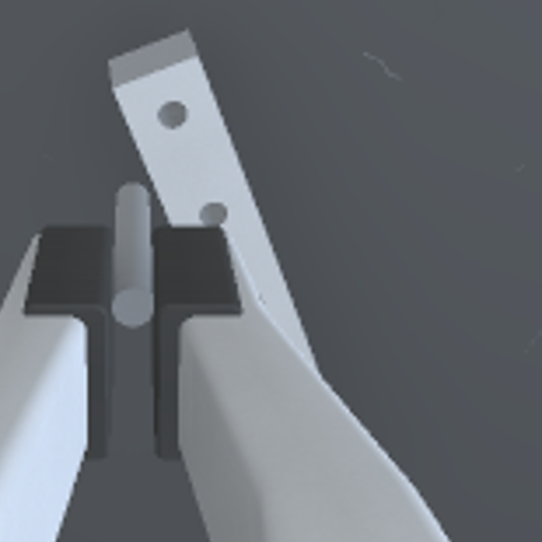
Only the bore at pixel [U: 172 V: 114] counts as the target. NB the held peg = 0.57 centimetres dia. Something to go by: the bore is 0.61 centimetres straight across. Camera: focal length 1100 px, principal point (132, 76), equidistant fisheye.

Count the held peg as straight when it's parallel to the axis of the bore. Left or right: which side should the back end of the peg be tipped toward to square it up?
Right
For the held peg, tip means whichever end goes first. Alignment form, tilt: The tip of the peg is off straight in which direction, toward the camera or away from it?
The tip is off straight by 11° away from the camera.
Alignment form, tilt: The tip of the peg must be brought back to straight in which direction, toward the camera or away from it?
The tip must be brought back 11° toward the camera.
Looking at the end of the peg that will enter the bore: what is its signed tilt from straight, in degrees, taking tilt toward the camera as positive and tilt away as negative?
-11°
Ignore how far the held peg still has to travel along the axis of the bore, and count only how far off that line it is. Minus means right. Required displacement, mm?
-11 mm
